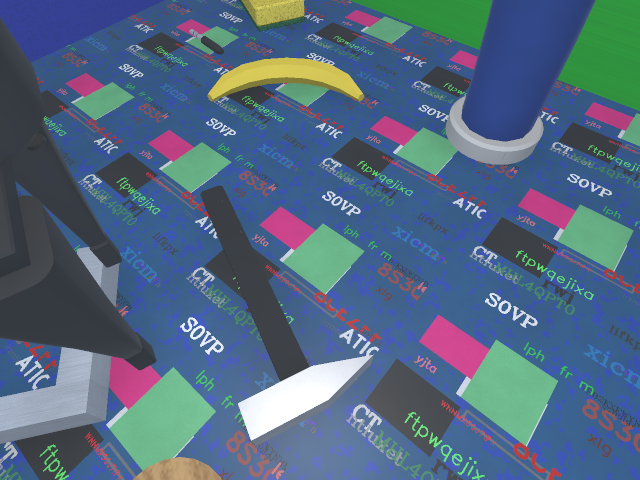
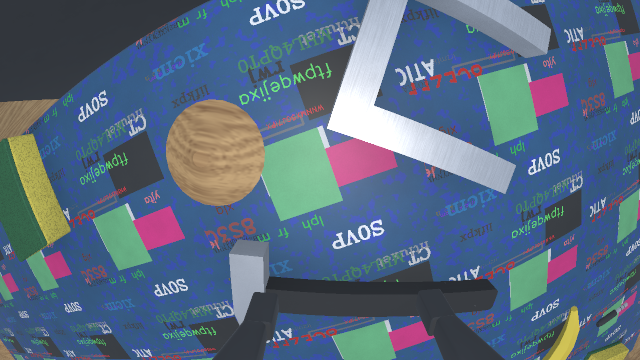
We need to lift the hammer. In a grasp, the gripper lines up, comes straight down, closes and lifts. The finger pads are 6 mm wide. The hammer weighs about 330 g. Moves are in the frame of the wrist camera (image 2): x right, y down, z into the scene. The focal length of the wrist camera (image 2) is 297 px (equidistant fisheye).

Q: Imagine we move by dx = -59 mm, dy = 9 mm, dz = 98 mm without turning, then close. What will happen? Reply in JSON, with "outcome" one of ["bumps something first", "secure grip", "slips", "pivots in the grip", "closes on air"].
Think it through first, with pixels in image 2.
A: Open fingertips: (217, 254) and (288, 257)
Their height above the table: 7 mm
Way in: clear.
The fingers overlap it by 16 mm from their tips.
Width at the pads: 22 mm
Once gripped, the pads press on it head-on.
Weight: about 330 g
Center of mass: (267, 292), 30 mm horizontally from the middle of where it's gripped
The pads can hold that.
Answer: {"outcome": "secure grip"}

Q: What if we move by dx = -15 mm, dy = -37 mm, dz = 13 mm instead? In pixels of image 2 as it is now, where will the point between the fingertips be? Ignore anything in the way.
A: (308, 201)
